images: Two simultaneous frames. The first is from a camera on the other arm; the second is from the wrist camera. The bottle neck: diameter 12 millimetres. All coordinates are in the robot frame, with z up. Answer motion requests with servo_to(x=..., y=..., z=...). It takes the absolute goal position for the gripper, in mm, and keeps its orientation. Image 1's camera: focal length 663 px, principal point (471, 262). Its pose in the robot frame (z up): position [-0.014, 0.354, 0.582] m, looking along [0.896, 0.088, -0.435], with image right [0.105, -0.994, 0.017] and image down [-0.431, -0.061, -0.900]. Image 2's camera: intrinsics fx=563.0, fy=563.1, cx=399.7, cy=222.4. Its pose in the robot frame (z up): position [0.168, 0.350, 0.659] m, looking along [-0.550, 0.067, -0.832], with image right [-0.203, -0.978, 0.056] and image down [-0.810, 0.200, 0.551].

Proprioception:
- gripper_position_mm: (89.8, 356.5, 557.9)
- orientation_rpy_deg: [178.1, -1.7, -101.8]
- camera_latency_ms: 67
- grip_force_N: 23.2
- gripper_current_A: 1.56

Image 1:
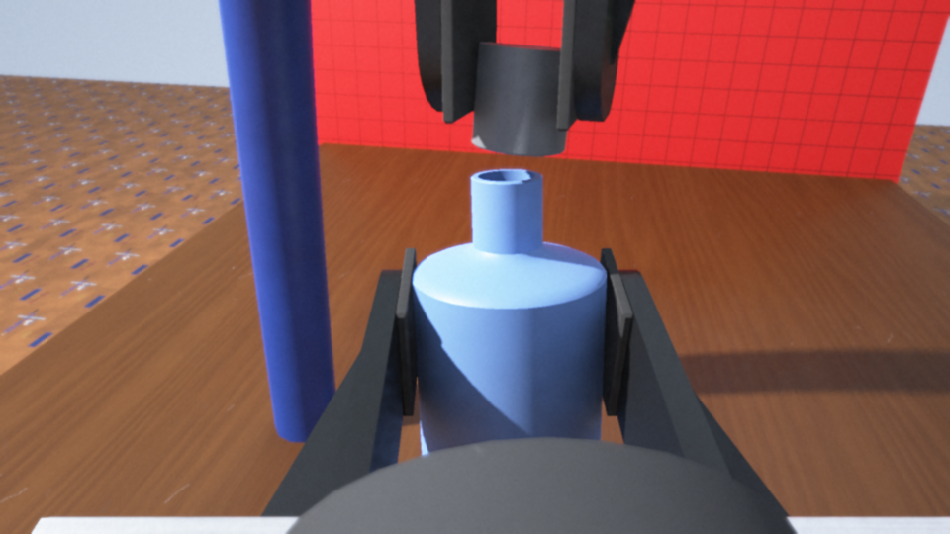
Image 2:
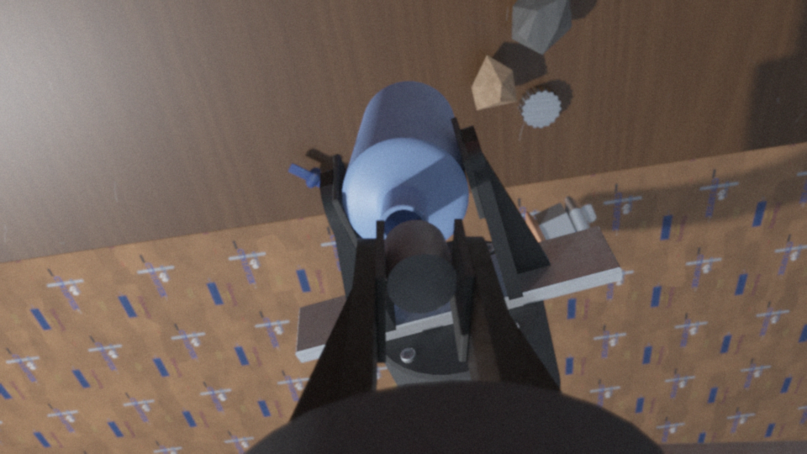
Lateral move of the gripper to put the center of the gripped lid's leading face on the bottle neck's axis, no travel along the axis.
servo_to(x=92.8, y=358.5, z=557.4)
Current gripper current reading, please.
1.56 A
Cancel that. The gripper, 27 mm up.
servo_to(x=89.8, y=356.5, z=584.9)
